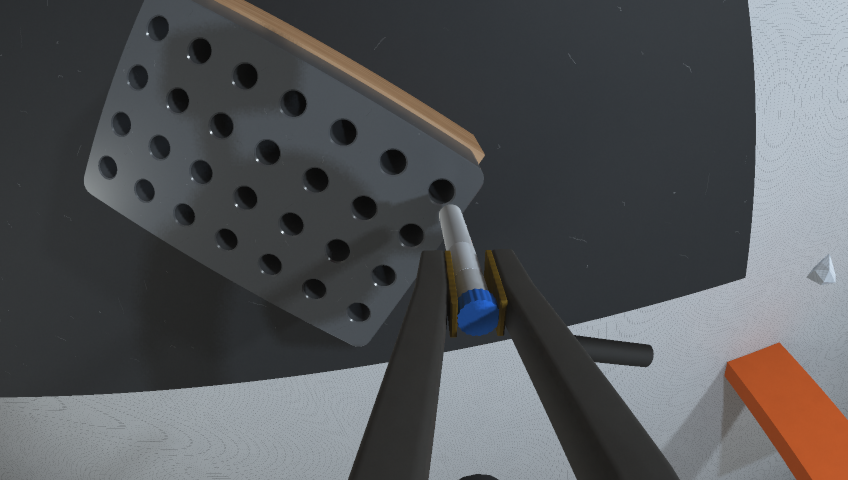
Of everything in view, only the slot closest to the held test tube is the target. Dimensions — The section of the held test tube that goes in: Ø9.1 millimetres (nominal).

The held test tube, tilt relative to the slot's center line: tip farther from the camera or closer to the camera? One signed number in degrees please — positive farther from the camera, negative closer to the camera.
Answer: -1
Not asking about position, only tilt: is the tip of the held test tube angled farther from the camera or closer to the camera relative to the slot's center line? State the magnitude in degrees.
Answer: 1° closer
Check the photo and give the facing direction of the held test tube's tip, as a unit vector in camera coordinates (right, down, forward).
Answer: [-0.05, -0.42, 0.91]
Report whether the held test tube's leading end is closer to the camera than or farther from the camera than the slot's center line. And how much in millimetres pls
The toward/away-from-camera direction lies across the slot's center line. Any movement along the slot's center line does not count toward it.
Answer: 3.6 mm farther
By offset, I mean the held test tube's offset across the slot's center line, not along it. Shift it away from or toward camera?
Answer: Toward
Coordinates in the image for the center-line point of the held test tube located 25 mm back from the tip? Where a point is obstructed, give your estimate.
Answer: (457, 240)
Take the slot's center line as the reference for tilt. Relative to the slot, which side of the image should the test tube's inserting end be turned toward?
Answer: Right
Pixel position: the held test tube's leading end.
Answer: (450, 214)
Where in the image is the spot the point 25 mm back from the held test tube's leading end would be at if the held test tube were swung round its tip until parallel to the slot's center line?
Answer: (454, 240)
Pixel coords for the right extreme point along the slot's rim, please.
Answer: (454, 190)
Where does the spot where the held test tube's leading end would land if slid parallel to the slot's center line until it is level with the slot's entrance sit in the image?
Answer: (447, 199)
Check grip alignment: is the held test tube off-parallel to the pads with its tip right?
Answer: no
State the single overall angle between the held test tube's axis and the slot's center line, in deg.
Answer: 2
